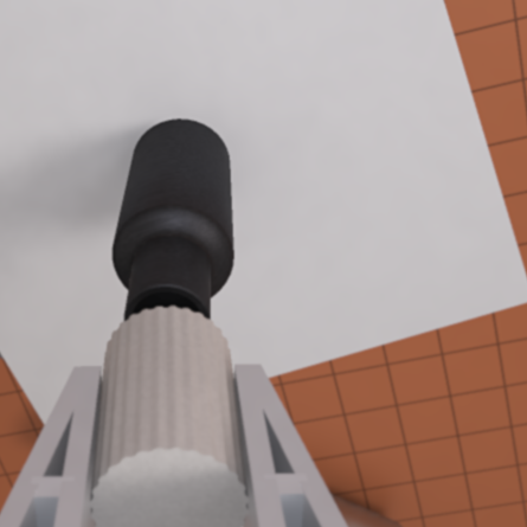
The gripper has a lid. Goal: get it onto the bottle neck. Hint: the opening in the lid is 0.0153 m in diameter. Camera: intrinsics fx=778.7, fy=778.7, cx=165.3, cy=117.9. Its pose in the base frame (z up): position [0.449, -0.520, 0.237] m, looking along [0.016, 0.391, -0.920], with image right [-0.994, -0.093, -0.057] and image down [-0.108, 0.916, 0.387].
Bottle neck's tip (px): (166, 321)
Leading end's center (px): (167, 358)
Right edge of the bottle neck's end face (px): (210, 325)
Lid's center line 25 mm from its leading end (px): (169, 491)
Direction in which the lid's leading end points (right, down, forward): [-0.01, -0.39, 0.92]
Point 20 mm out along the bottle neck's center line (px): (159, 410)
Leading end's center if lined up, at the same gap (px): (164, 352)
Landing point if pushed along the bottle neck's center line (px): (170, 327)
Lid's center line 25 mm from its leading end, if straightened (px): (156, 490)
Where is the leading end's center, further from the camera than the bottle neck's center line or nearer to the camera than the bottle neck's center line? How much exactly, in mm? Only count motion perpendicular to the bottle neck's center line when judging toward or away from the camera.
Further, 1.0 mm
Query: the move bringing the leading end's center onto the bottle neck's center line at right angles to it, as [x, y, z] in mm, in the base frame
[0.6, -1.0, 0.0]
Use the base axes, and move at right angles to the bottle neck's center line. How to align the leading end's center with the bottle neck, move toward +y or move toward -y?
-y
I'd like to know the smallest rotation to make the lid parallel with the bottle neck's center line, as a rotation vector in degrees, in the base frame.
[0, 4, 0]
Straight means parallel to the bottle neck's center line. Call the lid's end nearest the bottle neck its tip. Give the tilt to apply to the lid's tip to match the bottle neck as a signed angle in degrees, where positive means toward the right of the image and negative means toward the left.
+4°
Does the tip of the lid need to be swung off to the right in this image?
Yes.
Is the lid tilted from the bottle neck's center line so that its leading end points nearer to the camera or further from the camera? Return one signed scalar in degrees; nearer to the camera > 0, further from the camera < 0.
0
